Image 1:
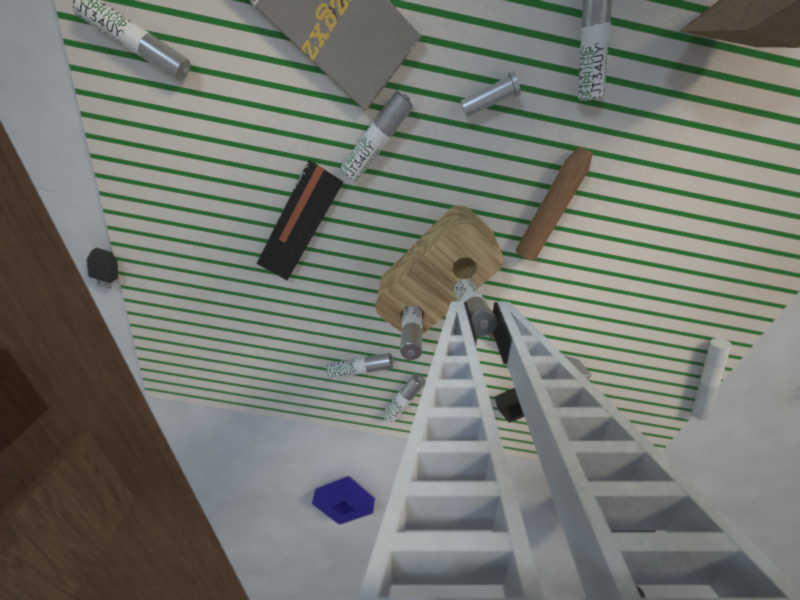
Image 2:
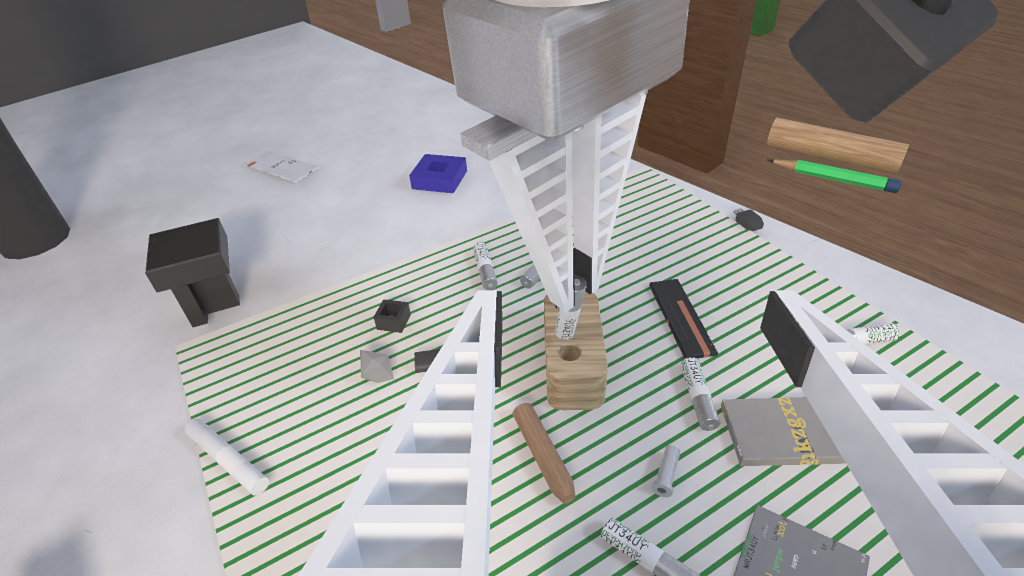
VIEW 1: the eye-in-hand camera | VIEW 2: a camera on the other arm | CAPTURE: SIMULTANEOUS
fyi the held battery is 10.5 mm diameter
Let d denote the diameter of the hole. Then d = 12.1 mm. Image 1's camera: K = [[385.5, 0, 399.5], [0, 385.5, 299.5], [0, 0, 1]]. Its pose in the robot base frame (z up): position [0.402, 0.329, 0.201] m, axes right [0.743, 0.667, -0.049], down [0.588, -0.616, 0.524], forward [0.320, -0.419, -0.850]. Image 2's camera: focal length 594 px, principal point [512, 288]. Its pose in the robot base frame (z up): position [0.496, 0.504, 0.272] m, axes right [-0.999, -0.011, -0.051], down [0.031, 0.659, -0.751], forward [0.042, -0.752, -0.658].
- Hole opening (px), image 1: [464, 269]
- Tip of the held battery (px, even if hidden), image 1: [464, 289]
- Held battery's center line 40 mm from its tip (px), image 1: [481, 320]
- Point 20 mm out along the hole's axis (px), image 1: [468, 289]
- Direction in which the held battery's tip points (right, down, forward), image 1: [0.00, -0.32, 0.95]
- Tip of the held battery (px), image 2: [564, 332]
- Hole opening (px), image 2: [569, 351]
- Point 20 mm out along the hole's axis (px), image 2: [569, 326]
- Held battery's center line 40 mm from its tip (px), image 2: [575, 287]
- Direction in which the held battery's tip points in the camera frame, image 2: [-0.06, 0.61, 0.79]
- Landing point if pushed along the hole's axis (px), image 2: [564, 346]
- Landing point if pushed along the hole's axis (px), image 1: [462, 277]
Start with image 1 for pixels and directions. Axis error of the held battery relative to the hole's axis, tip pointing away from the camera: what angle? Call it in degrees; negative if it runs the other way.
11.8
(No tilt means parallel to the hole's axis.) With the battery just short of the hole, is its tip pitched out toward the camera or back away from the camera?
Back away from the camera
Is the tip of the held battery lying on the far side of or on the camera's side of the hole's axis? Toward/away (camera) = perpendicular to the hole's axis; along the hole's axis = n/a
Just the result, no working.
Far side
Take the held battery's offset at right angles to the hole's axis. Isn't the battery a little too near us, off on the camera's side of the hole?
No
